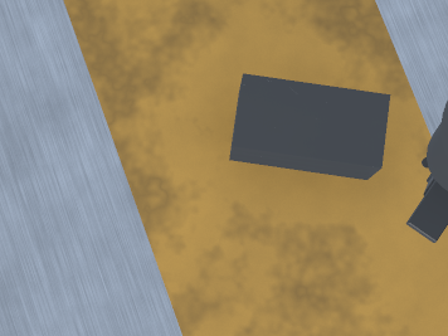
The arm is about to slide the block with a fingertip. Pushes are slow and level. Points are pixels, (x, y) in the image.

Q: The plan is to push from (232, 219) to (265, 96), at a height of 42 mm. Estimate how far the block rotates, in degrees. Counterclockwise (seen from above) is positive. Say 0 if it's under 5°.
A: -43
